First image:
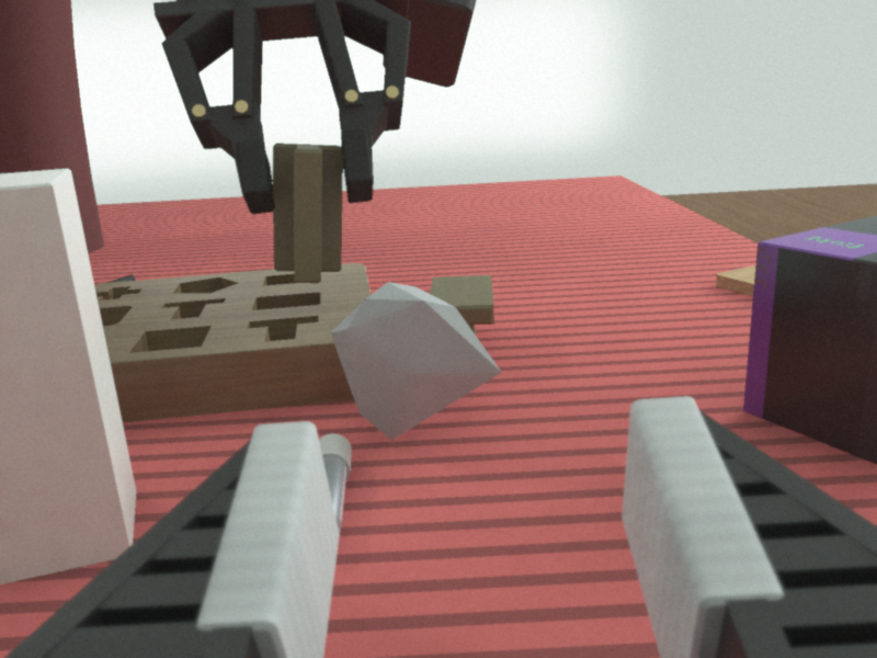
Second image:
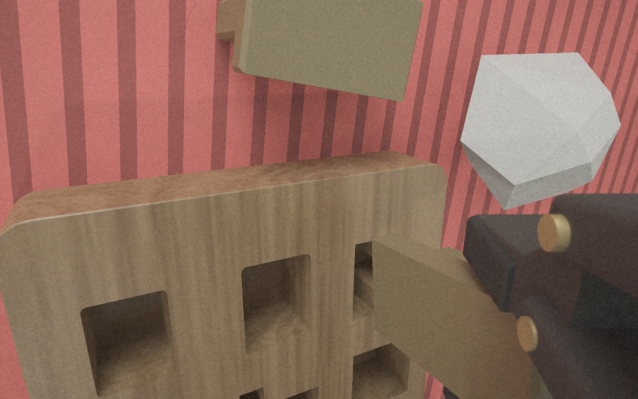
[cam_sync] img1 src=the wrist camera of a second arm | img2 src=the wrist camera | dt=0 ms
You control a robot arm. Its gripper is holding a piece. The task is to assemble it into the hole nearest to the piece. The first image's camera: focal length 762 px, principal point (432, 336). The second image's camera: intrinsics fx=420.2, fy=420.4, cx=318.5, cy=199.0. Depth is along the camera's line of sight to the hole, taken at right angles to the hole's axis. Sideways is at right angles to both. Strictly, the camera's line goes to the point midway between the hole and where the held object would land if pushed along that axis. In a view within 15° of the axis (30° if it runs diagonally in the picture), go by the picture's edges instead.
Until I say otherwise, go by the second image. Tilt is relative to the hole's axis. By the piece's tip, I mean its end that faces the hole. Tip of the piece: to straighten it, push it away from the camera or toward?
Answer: Toward

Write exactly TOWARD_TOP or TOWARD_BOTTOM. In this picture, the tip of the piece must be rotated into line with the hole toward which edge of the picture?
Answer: TOWARD_TOP

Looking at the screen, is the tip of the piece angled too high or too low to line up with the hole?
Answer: Too low

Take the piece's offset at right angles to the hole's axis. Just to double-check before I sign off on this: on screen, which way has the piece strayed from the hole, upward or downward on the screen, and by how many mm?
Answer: Upward, 4.3 mm

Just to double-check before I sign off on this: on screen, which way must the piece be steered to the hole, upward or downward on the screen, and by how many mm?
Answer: Downward, 4.3 mm

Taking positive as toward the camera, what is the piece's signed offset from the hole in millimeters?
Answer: +13.1 mm

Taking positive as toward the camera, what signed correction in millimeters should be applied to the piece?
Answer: -13.1 mm

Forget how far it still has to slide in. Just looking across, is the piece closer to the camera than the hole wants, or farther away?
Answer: closer
